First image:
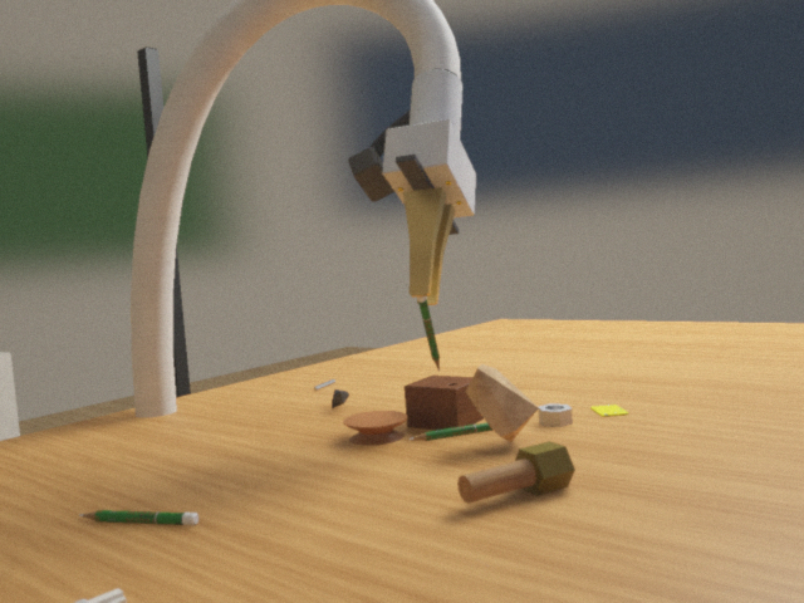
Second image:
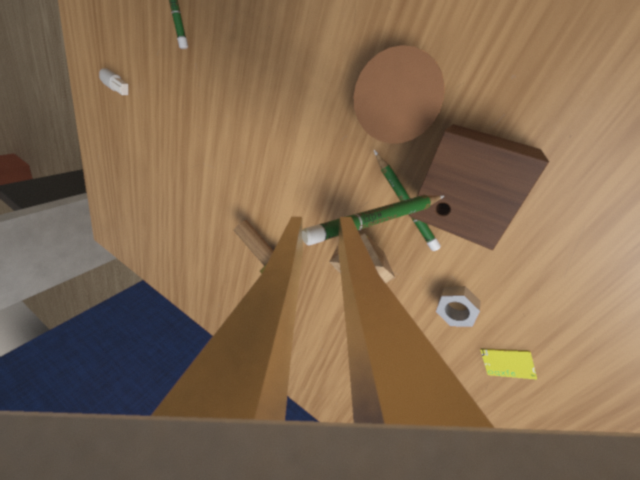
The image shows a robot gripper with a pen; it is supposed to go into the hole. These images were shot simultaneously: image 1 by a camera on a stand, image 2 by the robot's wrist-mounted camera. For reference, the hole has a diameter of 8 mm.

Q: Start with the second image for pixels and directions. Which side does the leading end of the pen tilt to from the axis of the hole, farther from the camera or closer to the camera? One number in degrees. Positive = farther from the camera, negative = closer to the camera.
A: -9.7
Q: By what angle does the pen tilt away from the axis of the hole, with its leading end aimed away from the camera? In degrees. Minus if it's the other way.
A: -9.7
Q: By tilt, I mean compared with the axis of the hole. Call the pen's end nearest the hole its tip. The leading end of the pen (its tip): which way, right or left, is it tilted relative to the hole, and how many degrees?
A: Right, 28.4°
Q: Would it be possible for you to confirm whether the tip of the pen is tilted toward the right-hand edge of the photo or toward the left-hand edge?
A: It is tilted toward the right-hand edge.
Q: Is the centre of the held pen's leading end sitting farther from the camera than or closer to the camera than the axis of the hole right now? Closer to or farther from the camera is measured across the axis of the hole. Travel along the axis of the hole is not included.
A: Closer
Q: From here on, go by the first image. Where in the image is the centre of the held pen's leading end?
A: [439, 370]
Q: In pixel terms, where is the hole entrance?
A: [452, 384]
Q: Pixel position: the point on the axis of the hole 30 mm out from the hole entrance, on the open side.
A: [450, 350]
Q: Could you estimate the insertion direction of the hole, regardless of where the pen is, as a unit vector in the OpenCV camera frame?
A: [0.07, 0.99, 0.07]
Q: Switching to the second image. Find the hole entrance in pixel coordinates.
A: [442, 209]
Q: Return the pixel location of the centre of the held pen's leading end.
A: [443, 196]
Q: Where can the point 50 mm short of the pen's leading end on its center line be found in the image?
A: [371, 217]
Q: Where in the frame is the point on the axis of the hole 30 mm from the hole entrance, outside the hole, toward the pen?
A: [433, 228]
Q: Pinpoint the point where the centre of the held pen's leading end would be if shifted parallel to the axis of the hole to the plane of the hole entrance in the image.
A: [446, 190]
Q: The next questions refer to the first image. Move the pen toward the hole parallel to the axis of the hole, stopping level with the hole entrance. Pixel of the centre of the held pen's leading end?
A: [439, 384]
